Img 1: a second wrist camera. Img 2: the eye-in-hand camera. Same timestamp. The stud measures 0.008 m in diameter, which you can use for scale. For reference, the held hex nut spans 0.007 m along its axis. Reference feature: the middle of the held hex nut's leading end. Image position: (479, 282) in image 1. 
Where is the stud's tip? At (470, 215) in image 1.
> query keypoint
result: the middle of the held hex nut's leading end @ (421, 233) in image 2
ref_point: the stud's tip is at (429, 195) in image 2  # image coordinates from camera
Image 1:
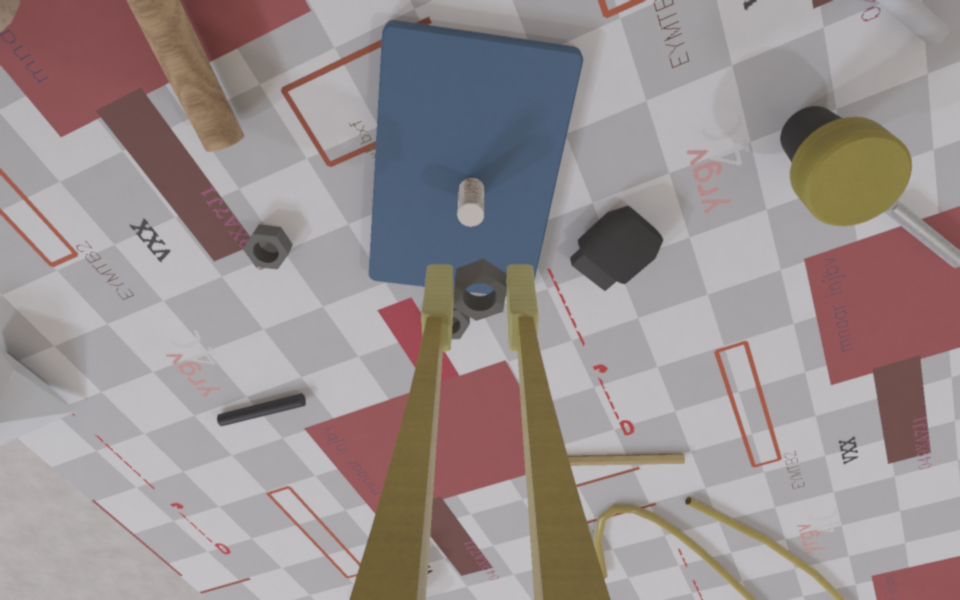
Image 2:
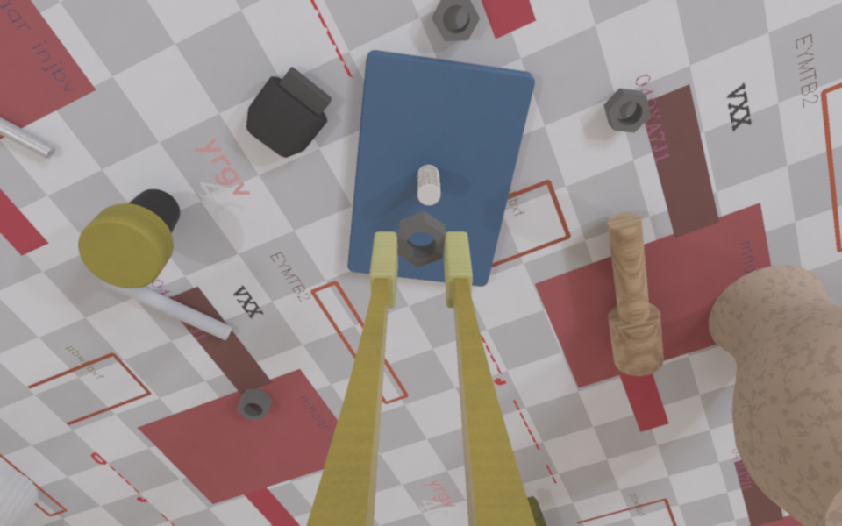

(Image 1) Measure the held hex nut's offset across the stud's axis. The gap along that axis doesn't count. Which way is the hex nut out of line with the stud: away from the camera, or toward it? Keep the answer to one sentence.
It is out of line away from the camera.
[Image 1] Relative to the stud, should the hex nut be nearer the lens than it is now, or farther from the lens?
Nearer
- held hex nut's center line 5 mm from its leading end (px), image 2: (421, 242)
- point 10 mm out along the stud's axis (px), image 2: (429, 208)
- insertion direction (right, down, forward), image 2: [0.00, -0.53, 0.85]
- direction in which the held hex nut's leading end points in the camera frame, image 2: [0.00, -0.53, 0.85]
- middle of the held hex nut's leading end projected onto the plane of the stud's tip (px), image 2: (420, 187)
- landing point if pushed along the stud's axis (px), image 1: (480, 223)
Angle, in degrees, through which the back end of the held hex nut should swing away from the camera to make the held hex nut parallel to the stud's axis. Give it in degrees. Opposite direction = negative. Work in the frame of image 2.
0
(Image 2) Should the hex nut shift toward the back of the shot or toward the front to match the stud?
Toward the back
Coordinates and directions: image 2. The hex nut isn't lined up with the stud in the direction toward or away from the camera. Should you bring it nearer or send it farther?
Farther
